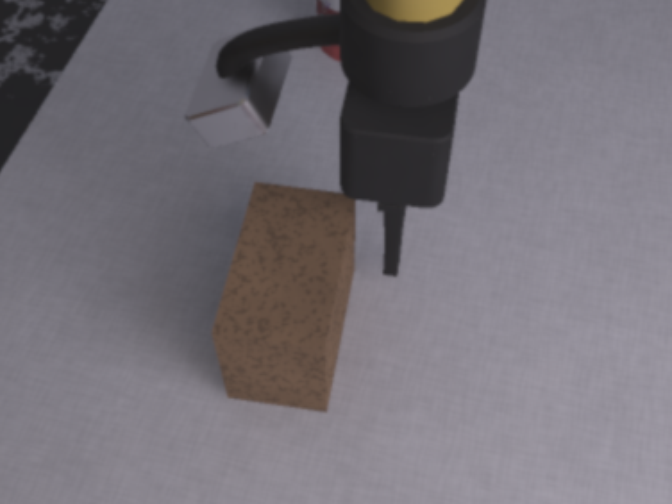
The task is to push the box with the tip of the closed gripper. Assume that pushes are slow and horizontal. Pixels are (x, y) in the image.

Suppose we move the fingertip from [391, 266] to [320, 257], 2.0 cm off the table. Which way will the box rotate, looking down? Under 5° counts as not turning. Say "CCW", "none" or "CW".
CCW
